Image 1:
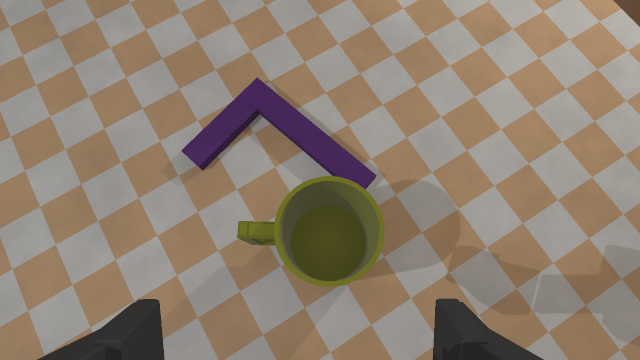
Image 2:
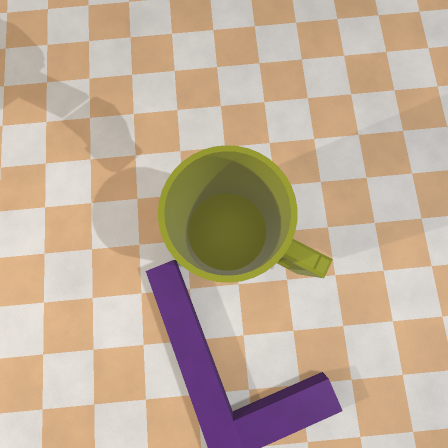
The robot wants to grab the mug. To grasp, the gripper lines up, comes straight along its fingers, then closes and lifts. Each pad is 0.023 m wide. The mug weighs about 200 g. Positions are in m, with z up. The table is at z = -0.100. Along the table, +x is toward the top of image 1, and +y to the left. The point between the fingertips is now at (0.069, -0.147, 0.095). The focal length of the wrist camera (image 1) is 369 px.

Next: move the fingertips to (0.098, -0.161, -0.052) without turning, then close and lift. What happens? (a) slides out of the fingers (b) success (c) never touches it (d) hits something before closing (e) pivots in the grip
b

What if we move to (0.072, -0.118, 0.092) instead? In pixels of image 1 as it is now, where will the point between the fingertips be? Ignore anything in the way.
(219, 322)

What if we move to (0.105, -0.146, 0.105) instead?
(294, 225)
